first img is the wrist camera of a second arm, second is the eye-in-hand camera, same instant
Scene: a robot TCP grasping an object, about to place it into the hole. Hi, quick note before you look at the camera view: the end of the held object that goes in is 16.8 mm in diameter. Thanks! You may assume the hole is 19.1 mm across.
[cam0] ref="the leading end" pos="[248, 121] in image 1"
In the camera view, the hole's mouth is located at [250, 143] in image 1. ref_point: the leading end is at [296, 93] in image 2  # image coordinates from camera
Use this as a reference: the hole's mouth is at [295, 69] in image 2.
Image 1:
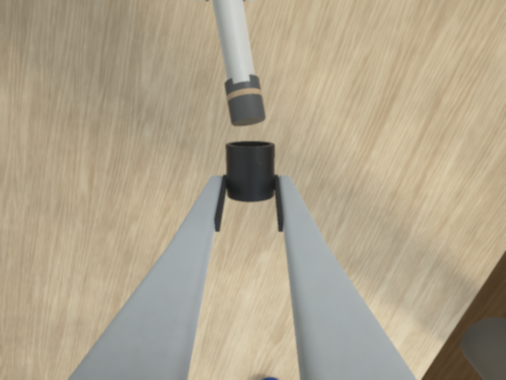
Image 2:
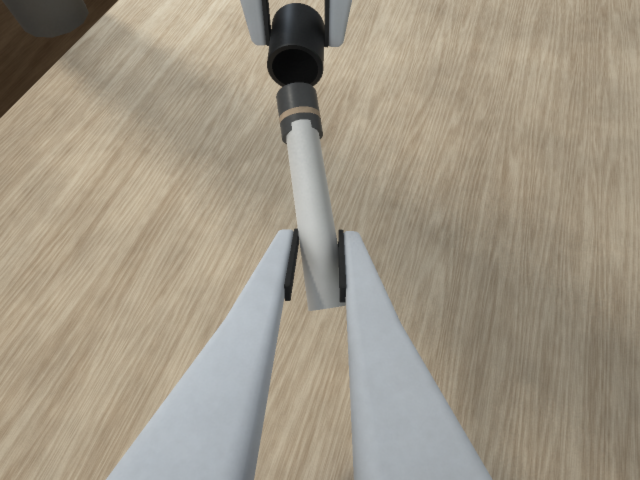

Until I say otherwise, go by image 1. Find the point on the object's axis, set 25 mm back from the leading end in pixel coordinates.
[239, 69]
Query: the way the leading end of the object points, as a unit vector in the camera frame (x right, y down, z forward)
[0.17, 0.98, 0.01]
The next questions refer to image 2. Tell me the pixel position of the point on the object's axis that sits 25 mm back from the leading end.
[304, 150]
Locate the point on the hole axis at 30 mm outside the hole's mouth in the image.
[290, 125]
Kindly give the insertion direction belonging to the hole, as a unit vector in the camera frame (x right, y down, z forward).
[0.02, -0.90, 0.43]
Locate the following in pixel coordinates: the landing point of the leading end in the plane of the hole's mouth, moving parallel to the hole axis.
[297, 76]
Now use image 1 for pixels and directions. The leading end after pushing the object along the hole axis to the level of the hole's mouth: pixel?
[248, 142]
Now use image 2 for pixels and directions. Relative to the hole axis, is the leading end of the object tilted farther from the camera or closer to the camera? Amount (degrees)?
15 degrees closer
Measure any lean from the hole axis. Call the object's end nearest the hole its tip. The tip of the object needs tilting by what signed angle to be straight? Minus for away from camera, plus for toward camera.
-15°
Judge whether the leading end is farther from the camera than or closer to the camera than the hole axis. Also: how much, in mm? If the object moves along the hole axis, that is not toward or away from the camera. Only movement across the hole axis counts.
3.6 mm farther
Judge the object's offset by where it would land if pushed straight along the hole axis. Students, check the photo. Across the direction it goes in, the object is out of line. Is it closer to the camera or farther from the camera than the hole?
Farther
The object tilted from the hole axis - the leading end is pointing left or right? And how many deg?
12 degrees left
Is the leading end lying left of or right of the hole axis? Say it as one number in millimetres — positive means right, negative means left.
1.2
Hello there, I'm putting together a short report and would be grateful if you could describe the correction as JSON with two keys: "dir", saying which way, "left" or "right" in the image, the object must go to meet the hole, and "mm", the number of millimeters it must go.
{"dir": "left", "mm": 1.2}
